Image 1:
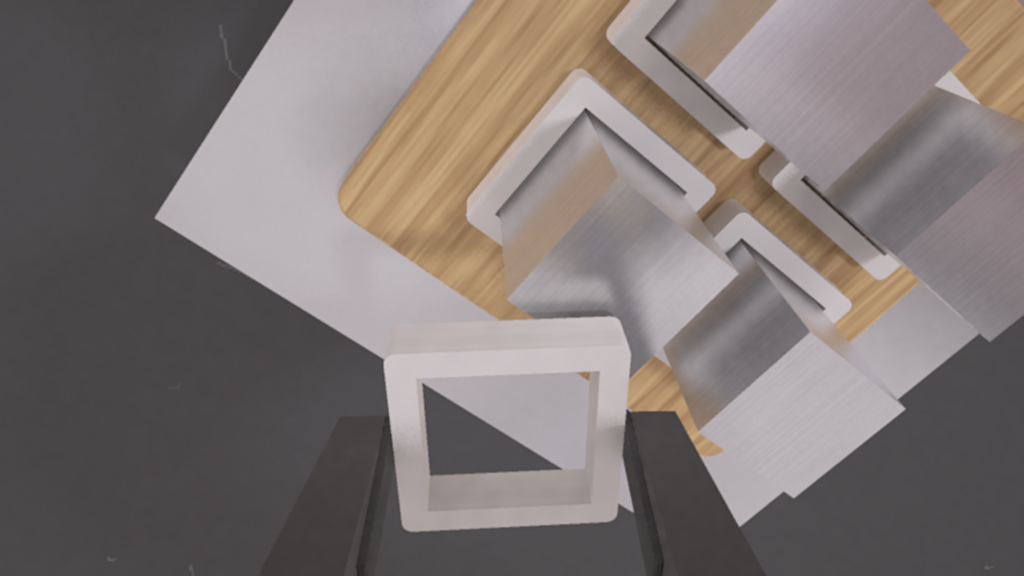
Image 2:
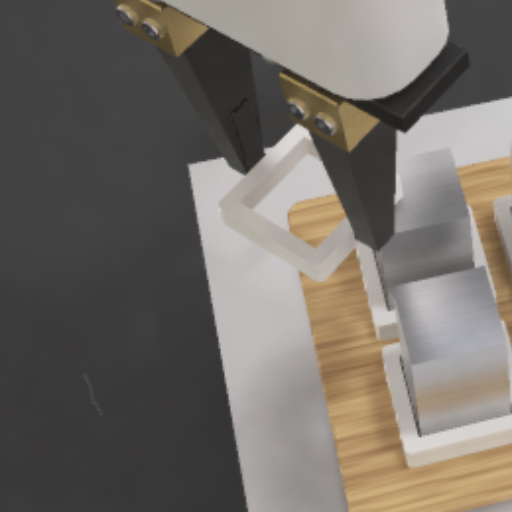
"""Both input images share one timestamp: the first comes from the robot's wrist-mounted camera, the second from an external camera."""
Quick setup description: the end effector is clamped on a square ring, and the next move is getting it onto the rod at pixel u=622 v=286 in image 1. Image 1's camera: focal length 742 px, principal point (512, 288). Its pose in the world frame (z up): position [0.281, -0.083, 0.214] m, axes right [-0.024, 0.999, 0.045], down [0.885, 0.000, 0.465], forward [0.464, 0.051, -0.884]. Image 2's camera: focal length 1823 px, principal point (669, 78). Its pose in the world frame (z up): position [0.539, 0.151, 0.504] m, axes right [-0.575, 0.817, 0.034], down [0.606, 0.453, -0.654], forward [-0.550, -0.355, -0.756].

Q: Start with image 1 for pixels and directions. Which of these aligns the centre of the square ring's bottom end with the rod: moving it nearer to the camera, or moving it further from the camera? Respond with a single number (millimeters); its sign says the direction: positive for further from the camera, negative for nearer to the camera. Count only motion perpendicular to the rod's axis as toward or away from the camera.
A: -16.9
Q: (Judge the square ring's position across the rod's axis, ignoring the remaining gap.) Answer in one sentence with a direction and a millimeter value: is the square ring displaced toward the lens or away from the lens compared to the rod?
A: It is displaced 16.9 mm away from the lens.
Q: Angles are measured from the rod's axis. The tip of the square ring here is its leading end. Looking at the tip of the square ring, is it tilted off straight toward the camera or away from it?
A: Toward
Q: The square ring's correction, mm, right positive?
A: 20.7 mm
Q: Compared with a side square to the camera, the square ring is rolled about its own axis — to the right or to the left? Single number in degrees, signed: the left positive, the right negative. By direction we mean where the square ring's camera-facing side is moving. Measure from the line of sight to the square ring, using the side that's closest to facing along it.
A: -3
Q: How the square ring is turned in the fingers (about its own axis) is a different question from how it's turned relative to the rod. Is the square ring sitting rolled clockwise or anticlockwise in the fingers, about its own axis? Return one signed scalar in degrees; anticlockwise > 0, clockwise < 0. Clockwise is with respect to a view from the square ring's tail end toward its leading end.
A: 0
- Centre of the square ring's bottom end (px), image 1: (506, 411)
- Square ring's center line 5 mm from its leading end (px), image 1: (508, 432)
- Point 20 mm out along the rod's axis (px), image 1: (651, 362)
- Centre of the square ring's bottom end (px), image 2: (313, 208)
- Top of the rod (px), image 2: (415, 191)
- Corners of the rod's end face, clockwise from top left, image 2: (361, 166), (450, 147), (470, 216), (379, 236)
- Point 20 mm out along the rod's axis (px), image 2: (409, 143)
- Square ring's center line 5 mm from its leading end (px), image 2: (311, 197)
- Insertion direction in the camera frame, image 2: [-0.03, 0.65, 0.76]
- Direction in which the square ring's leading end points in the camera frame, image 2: [-0.03, 0.63, 0.78]
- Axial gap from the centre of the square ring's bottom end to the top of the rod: 1.7 mm
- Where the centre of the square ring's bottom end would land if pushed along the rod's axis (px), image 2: (314, 212)
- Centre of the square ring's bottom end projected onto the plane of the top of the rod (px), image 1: (506, 404)
